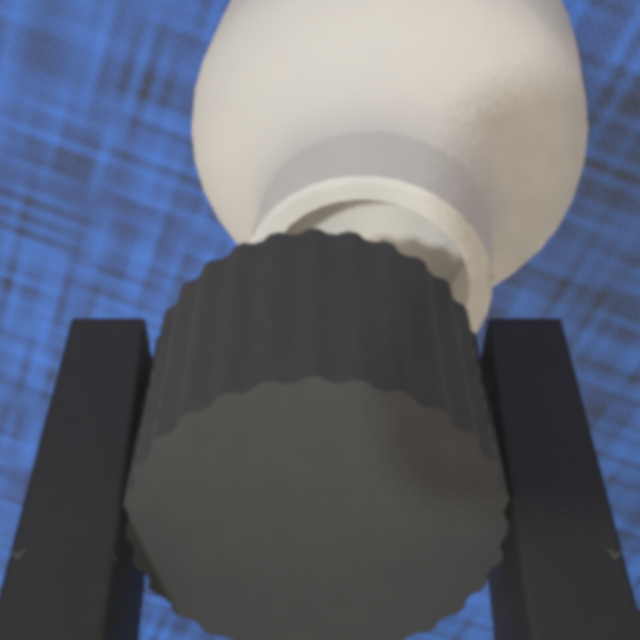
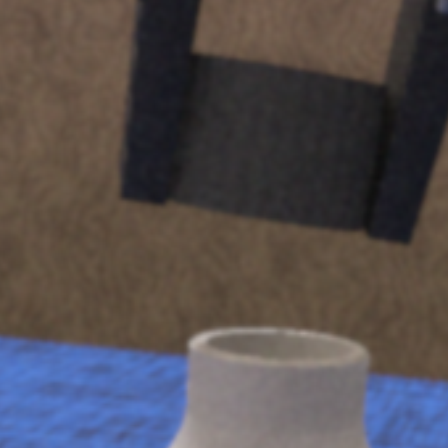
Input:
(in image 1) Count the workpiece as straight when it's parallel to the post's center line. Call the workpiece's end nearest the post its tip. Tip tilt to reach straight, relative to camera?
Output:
3° toward the camera.
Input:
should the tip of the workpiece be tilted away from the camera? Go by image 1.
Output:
no
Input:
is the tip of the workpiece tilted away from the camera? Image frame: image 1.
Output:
yes
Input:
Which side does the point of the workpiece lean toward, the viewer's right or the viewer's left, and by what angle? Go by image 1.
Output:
The viewer's left, 6°
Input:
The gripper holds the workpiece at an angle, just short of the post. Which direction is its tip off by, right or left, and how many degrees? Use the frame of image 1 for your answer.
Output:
Left, 6 degrees
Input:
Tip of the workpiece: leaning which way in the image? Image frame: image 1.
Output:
Left
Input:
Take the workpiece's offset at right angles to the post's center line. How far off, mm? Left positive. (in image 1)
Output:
4.5 mm
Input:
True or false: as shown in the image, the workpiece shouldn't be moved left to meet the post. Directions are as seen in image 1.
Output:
True
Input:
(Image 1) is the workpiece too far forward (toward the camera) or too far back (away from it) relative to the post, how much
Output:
too far forward, 4.0 mm
